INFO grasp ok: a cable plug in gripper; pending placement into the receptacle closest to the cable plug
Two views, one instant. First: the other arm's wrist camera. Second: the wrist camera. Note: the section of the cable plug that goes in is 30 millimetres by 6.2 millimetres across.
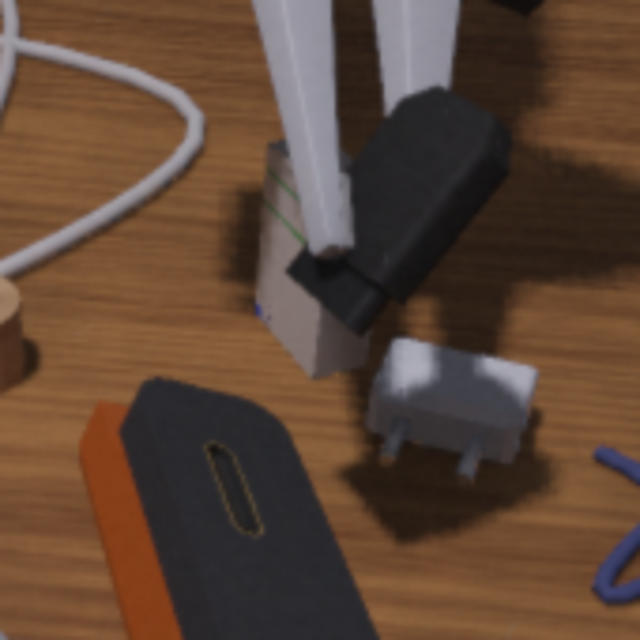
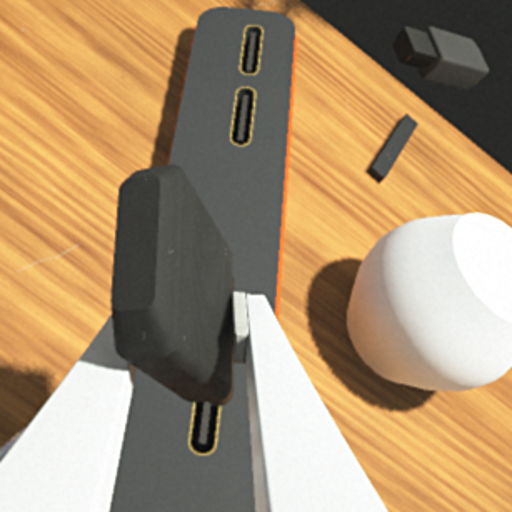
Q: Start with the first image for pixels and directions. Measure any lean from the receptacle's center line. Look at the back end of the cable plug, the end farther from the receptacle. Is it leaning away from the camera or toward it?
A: Away

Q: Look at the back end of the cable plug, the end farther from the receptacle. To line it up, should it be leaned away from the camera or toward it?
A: Toward it

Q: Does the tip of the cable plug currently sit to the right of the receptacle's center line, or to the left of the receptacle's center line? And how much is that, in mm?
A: Left, 3.3 mm

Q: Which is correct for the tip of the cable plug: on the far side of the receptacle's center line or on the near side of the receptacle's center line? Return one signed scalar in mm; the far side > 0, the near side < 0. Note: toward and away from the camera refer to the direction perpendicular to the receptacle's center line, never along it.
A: 3.7

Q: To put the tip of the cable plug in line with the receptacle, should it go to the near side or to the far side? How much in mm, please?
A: Near side, 3.7 mm

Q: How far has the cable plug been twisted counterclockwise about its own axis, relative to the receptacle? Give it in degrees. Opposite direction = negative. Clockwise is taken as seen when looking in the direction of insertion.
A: 4

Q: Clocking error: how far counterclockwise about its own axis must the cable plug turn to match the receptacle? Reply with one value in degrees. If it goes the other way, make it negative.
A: -4

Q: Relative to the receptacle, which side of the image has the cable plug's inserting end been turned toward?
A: Left

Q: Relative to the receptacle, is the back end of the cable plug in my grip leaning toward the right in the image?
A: Yes
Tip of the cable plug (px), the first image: [321, 304]
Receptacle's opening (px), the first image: [233, 487]
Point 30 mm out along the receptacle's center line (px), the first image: [297, 379]
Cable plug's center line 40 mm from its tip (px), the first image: [451, 138]
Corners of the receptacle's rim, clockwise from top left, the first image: [204, 442], [229, 448], [263, 535], [237, 530]
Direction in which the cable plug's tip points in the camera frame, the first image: [-0.61, 0.75, 0.26]
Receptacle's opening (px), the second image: [207, 401]
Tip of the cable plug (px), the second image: [220, 336]
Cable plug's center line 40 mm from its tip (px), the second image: [152, 259]
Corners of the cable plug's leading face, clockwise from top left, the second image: [207, 273], [234, 270], [234, 404], [204, 405]
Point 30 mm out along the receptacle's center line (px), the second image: [214, 349]
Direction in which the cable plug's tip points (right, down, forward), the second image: [0.32, 0.32, 0.89]
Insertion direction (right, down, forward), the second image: [-0.02, 0.51, 0.86]
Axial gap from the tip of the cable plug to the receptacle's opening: 45.1 mm
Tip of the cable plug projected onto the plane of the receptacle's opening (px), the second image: [208, 417]
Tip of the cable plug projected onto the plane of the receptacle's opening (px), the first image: [224, 472]

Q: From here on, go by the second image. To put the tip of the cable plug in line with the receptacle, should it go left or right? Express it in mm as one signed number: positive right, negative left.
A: -0.9
